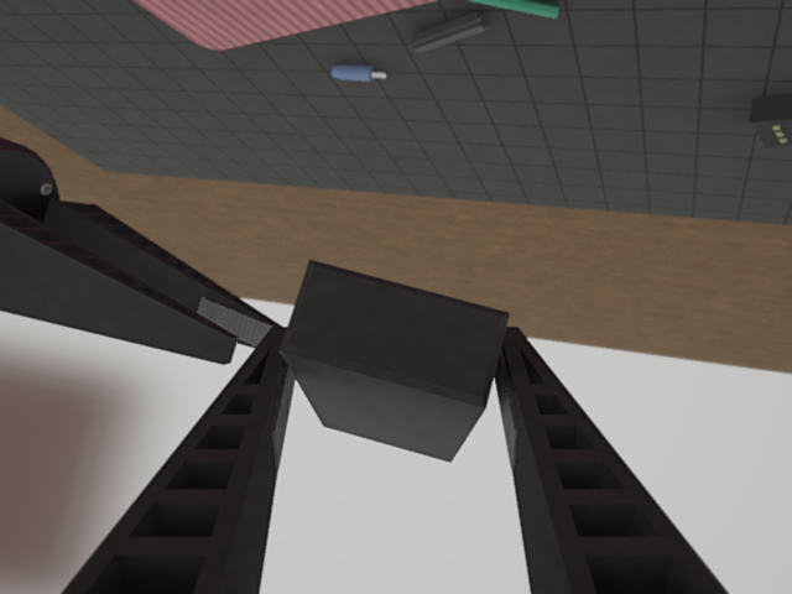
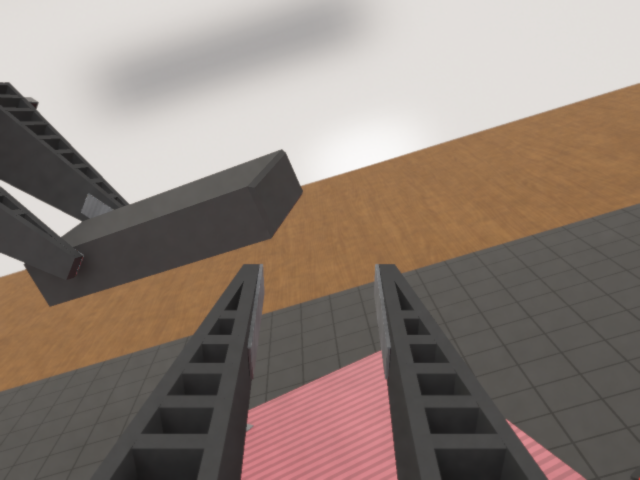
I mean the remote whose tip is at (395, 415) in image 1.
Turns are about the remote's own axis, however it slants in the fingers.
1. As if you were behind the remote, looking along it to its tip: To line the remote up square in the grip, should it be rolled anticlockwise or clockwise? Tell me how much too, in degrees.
anticlockwise, 15.7°
